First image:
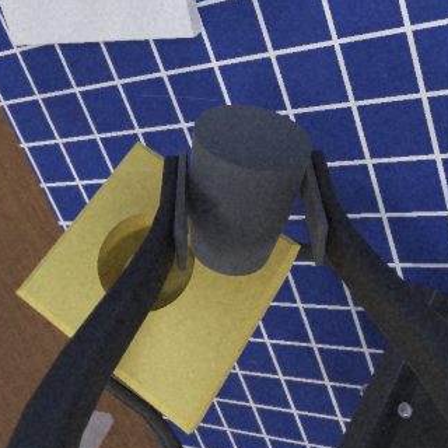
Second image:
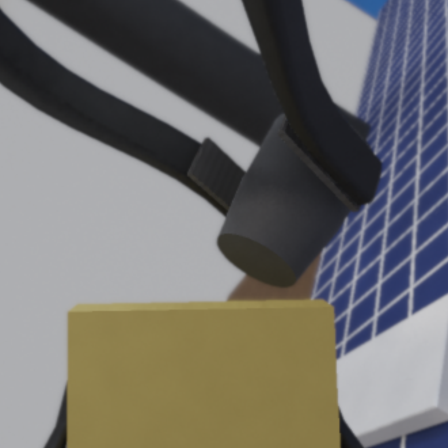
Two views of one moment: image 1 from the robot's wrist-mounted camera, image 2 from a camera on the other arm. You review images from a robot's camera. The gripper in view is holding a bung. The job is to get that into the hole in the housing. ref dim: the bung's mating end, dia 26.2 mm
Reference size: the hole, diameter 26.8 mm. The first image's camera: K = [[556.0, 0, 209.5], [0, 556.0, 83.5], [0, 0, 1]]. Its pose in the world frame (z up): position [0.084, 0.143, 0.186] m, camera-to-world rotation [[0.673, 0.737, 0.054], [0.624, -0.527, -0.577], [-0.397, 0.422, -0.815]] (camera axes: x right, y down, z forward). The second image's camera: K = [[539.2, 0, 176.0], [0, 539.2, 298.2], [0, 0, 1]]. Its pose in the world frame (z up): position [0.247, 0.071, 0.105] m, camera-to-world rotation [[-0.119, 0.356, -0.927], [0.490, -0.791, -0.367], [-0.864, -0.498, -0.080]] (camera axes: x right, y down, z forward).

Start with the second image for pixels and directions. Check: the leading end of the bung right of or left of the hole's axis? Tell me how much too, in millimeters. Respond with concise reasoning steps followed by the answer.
Leading end at (255, 261), hole at (192, 312)
Gap along the axis ≈ 10.2 mm
Pushed straight in, it lands at (256, 305)
Its miss has a component of 63.8 px right
Scale that way ≈ 4.05 px/mm
Offset = 63.8 / 4.05 = 15.8 mm
Final answer: Right, 15.8 mm

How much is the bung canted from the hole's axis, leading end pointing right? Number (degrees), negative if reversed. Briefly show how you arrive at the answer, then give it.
Leading end at (255, 261)
20 mm back along its center line: (295, 195)
If it were straight, that would be at (252, 177)
The difference has a component of 44.0 px right
At about 4.24 px/mm, that's 44.0 / 4.24 = 10.4 mm
Its back end leans asin(10.4 / 20) = 31° that way, so its leading end points left
Final answer: -31

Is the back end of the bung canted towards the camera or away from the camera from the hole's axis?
Away

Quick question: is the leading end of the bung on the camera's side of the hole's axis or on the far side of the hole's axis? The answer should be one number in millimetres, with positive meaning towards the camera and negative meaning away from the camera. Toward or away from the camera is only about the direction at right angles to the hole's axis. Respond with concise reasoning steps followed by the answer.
The second image: leading end at (255, 261), hole at (192, 312)
The first image: leading end at (229, 245), hole at (145, 260)
Let g be the gap along the axis, d the offset away from the second image's camera, and s the offset to the right in the second image
s ≈ 15.7 mm
In the second image it looks 11.4 mm out along the axis: 1.0 g - 0.07 d = 11.4
In the first image it looks -8.3 mm out along the axis: 0.26 g + 0.92 d + 0.3 s = -8.3
Solving: g = 10.2 mm, d = -17.0 mm
Final answer: 17.0

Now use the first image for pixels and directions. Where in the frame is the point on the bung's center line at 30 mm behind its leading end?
(249, 149)

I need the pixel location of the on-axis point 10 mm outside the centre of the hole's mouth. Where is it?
(140, 251)

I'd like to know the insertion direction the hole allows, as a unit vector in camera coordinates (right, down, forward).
[0.03, 0.50, 0.86]

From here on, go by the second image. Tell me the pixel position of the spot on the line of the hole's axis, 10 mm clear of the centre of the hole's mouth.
(191, 274)

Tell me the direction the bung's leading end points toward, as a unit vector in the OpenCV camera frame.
[-0.52, 0.82, -0.24]

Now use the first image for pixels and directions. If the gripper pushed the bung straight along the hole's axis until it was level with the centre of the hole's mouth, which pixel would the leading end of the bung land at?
(229, 254)
